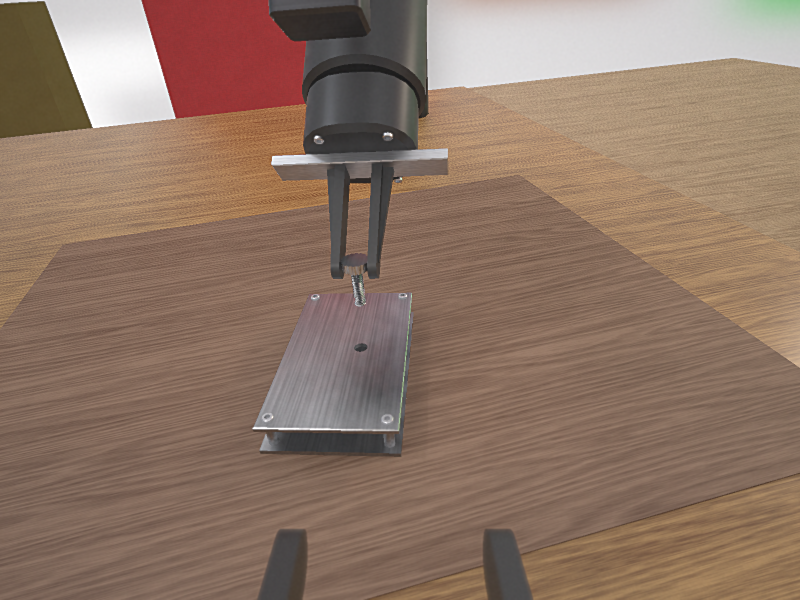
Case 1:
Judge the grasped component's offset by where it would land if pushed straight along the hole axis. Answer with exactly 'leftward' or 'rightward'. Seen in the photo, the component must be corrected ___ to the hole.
leftward

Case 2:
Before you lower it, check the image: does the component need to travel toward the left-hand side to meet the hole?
Yes

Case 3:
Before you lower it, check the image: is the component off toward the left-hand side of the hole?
No

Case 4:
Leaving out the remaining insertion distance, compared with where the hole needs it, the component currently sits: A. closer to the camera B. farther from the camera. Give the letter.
B

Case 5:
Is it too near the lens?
No

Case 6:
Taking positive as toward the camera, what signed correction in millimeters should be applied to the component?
+6.1 mm
